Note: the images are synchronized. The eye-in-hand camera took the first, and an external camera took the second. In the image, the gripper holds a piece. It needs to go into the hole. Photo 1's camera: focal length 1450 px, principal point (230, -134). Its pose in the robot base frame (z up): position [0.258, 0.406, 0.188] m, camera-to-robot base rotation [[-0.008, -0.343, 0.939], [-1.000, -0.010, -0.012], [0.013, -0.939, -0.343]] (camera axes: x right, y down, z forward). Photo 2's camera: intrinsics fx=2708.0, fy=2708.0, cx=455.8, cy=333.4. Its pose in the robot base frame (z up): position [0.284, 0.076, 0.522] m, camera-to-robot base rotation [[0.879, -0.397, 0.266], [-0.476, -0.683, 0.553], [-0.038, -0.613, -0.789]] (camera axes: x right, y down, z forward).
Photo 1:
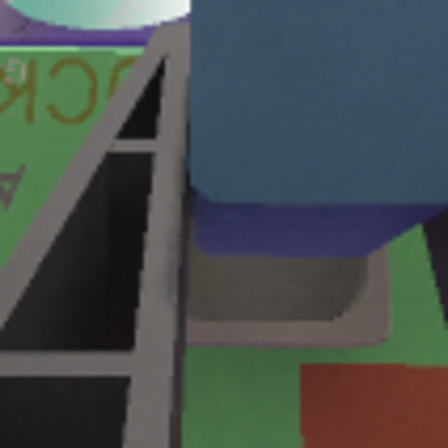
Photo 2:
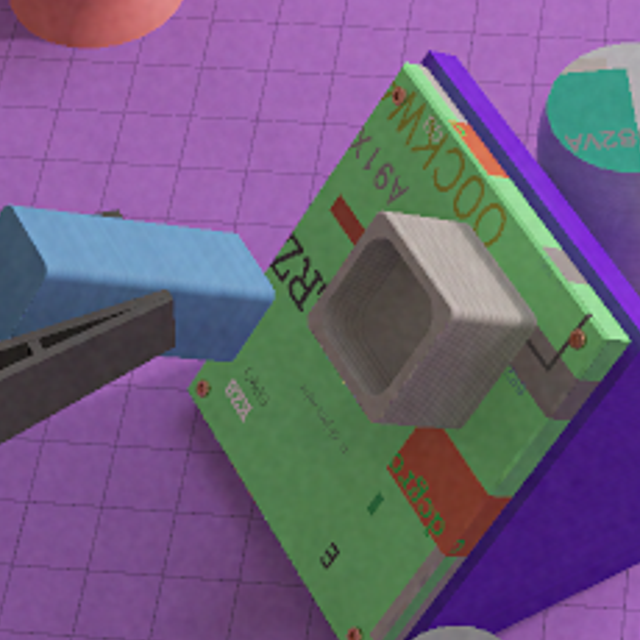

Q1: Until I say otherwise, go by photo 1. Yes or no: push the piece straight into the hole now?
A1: Yes. It's lined up and straight, so push it straight in.
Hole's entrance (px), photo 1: (263, 213)
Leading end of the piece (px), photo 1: (286, 160)
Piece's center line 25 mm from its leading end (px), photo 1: (302, 124)
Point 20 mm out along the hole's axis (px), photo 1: (269, 196)
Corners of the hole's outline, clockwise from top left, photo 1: (161, 108), (363, 110), (369, 322), (157, 320)
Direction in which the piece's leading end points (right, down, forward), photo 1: [-0.02, 0.32, 0.95]
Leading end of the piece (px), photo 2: (231, 297)
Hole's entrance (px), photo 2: (376, 316)
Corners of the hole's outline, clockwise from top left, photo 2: (380, 225), (441, 313), (373, 408), (315, 319)
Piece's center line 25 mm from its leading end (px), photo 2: (131, 287)
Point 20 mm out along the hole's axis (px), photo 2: (305, 308)
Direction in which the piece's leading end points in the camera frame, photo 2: [0.71, 0.07, 0.70]
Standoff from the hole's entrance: 40.8 mm
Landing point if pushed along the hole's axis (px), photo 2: (382, 314)
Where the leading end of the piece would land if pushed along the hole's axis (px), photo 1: (270, 202)

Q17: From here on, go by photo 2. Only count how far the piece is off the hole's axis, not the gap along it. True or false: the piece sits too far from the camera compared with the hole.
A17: False

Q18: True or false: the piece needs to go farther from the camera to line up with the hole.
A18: True
